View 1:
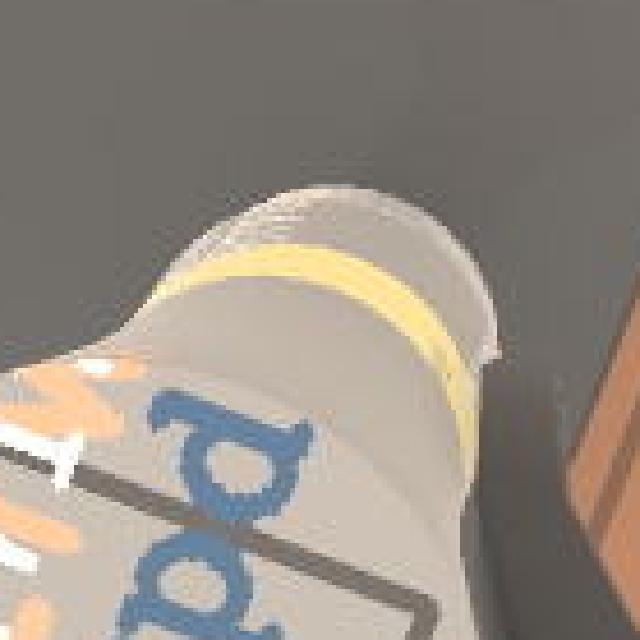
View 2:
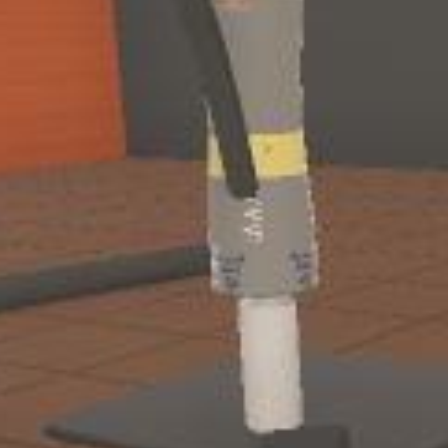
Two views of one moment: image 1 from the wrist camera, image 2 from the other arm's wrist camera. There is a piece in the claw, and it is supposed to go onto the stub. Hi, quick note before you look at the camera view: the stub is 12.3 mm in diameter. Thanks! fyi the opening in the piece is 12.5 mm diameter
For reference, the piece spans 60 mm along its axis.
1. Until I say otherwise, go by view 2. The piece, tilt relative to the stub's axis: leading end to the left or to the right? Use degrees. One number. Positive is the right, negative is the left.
0
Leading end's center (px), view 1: [336, 347]
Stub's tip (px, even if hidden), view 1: [338, 342]
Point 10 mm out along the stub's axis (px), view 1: [321, 373]
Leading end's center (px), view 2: [265, 286]
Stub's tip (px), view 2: [266, 294]
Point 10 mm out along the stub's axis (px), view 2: [263, 246]
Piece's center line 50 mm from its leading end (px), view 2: [249, 37]
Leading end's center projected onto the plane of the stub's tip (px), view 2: [266, 294]
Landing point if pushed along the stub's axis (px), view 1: [338, 342]
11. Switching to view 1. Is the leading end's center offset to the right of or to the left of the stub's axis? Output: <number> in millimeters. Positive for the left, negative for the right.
0.0
